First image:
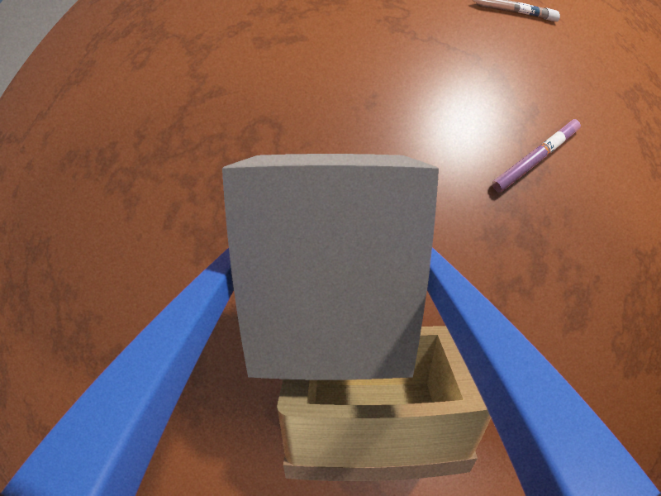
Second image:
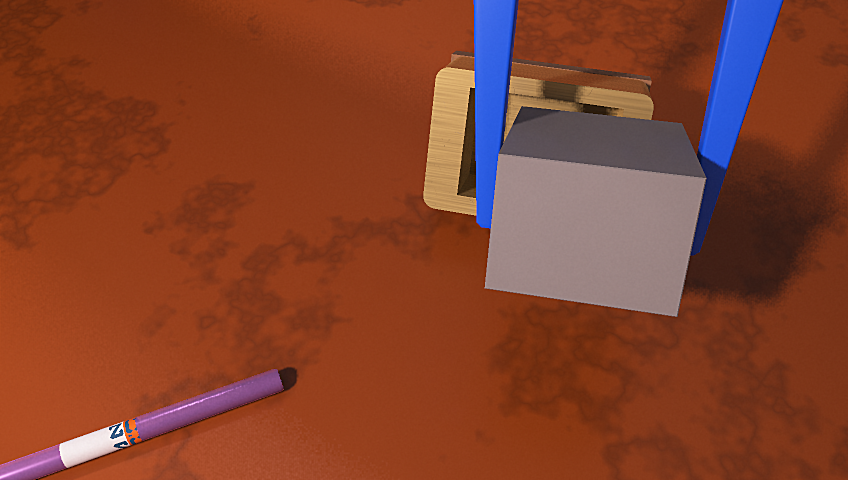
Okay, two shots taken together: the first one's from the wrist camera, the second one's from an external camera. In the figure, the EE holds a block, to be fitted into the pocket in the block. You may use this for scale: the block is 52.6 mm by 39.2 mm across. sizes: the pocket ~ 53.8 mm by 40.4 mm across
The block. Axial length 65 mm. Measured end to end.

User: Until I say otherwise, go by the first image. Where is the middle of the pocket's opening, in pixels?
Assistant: [382, 366]
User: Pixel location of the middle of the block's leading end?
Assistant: [330, 344]
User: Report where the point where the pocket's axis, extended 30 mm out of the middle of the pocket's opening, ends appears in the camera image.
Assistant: [389, 298]
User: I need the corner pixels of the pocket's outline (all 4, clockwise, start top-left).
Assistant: [315, 335], [437, 334], [463, 399], [306, 403]
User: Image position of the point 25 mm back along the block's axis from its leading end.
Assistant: [330, 282]
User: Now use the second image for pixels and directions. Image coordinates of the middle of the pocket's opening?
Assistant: [536, 153]
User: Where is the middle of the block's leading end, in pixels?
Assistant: [591, 170]
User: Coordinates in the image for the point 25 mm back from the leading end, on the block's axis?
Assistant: [590, 192]
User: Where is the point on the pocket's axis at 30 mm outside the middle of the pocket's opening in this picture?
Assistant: [530, 176]
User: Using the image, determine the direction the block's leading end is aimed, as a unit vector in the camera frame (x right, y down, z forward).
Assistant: [0.21, -0.35, 0.91]
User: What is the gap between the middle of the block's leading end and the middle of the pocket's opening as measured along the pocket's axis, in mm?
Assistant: 10.4 mm
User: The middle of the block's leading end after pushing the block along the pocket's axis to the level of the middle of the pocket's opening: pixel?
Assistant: [592, 163]
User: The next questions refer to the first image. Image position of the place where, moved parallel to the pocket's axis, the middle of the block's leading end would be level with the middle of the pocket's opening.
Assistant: [330, 365]
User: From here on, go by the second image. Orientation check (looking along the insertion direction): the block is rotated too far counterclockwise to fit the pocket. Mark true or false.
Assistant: True
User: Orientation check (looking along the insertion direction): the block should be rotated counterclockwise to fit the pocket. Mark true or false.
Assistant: False
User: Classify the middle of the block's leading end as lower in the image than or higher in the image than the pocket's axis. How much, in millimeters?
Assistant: Lower, 2.3 mm
